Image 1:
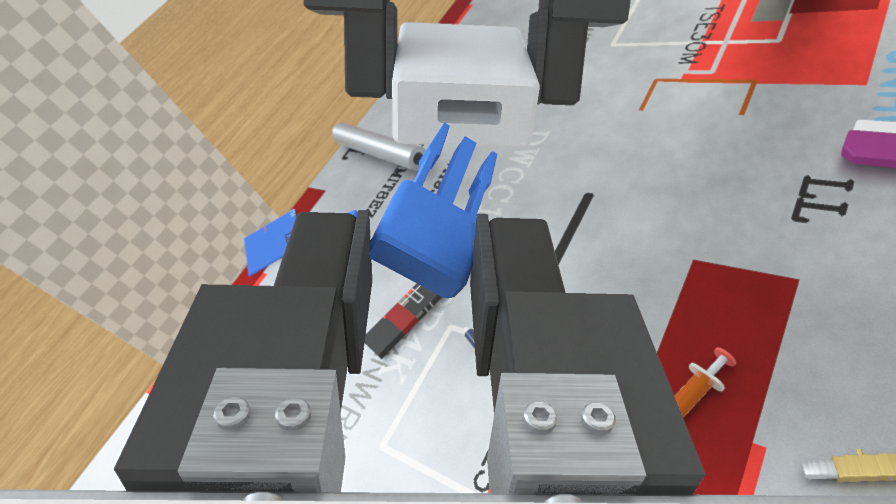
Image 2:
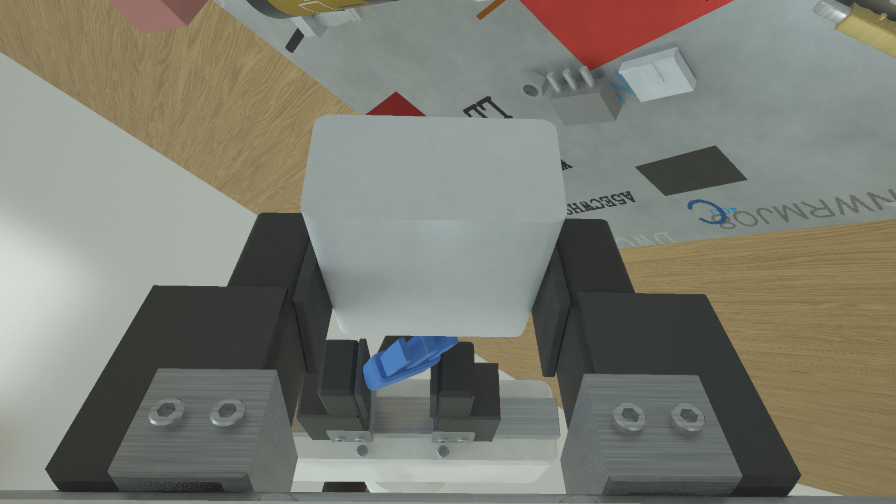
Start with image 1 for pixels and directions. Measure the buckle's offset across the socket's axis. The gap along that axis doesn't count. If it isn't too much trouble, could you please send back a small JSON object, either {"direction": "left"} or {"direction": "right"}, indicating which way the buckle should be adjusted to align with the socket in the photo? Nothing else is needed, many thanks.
{"direction": "right"}
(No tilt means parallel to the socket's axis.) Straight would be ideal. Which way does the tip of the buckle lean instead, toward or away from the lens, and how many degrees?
Toward the lens, 7°
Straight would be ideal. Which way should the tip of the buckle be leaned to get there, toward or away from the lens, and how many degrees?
Away from the lens, 7°
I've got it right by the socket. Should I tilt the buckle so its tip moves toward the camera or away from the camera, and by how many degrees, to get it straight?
Tip away from the camera, 7°
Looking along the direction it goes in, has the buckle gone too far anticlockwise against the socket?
No
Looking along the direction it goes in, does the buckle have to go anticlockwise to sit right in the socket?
Yes
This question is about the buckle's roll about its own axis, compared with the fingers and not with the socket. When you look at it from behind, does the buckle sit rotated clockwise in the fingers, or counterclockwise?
clockwise
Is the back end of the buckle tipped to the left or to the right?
left
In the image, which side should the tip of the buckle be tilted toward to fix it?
Left
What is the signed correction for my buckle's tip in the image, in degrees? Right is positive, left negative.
-17°
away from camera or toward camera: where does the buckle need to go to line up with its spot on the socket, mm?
away from camera, 1.6 mm
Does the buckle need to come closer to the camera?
No.
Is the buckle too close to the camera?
Yes.
